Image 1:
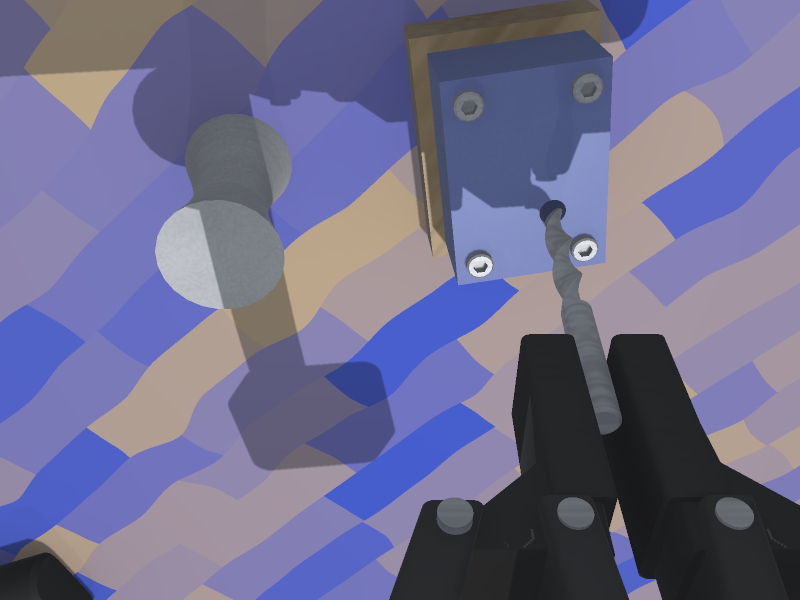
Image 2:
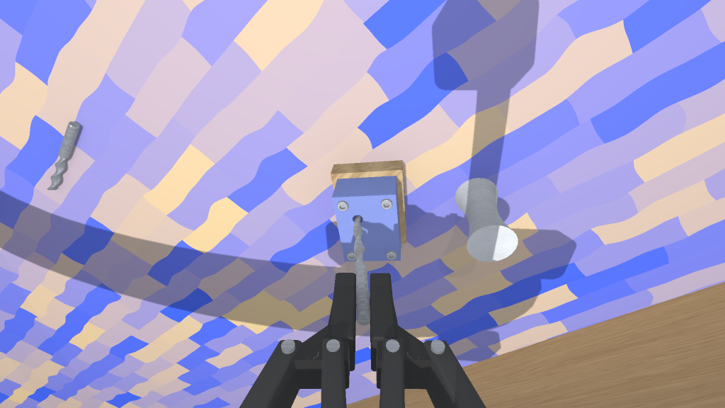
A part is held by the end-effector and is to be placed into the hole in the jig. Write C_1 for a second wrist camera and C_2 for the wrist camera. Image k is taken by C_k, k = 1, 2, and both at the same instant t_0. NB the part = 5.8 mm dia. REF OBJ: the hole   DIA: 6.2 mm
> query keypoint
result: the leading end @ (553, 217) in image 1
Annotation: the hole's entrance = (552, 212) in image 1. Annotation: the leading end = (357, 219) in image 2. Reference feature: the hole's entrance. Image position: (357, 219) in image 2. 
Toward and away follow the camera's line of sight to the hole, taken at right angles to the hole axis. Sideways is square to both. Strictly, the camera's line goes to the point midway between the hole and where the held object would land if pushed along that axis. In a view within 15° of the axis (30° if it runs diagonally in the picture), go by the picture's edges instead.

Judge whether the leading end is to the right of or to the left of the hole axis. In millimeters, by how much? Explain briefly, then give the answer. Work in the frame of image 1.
Leading end at (553, 217), hole at (552, 212)
Gap along the axis ≈ 1.3 mm
Pushed straight in, it lands at (551, 215)
Its miss has a component of 2.2 px left
Scale that way ≈ 4.48 px/mm
Offset = 2.2 / 4.48 = 0.5 mm
Answer: left, 0.5 mm

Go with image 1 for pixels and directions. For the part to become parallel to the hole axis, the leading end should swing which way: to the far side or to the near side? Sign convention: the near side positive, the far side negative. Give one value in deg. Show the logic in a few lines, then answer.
Leading end at (553, 217)
50 mm back along its center line: (586, 351)
If it were straight, that would be at (628, 352)
The difference has a component of 17.5 px to the near side
At about 4.31 px/mm, that's 17.5 / 4.31 = 4.1 mm
Its rear end leans asin(4.1 / 50) = 5° that way, so its leading end points to the far side
Answer: 5

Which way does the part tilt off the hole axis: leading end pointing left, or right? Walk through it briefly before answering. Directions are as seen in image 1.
Leading end at (553, 217)
50 mm back along its center line: (586, 351)
If it were straight, that would be at (628, 352)
The difference has a component of 36.0 px left
At about 5.89 px/mm, that's 36.0 / 5.89 = 6.1 mm
Its rear end leans asin(6.1 / 50) = 7° that way, so its leading end points right
Answer: right
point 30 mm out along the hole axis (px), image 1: (592, 282)
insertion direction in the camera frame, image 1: [-0.09, -0.56, 0.83]
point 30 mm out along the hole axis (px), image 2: (351, 255)
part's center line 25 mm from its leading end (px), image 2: (359, 249)
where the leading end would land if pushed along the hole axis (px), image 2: (357, 218)

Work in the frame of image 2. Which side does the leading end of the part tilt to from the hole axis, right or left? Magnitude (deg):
left, 8 deg

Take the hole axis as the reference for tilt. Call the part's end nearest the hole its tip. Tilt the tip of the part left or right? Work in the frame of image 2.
Right
